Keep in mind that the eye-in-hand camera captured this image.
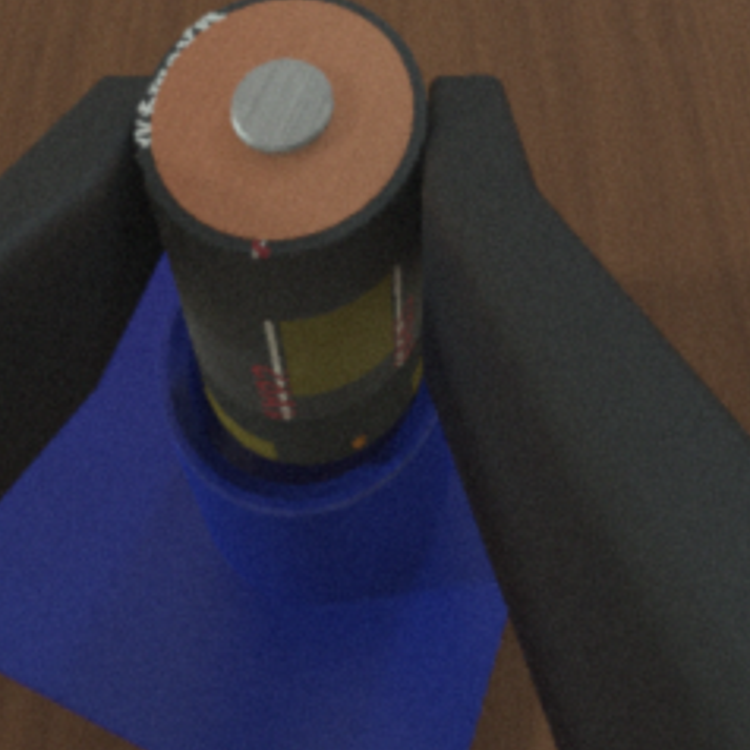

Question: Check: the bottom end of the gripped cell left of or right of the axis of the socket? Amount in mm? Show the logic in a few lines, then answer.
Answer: Bottom at [315, 338], socket at [306, 341]
Gap along the axis ≈ 2.0 mm
Pushed straight in, it lands at [316, 345]
Its miss has a component of 9.5 px right
Scale that way ≈ 8.77 px/mm
Offset = 9.5 / 8.77 = 1.1 mm
=> Right, 1.1 mm

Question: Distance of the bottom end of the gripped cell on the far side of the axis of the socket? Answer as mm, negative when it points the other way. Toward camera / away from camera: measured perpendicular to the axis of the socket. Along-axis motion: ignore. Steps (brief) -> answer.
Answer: Bottom at [315, 338], socket at [306, 341]
Gap along the axis ≈ 2.0 mm
Pushed straight in, it lands at [316, 345]
Its miss has a component of 6.3 px toward the camera
Scale that way ≈ 8.92 px/mm
Offset = 6.3 / 8.92 = 0.7 mm
=> -0.7
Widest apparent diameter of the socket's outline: 261 px
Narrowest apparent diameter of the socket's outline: 235 px
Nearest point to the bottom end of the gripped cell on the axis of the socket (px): [304, 334]
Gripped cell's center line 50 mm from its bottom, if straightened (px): [276, 113]
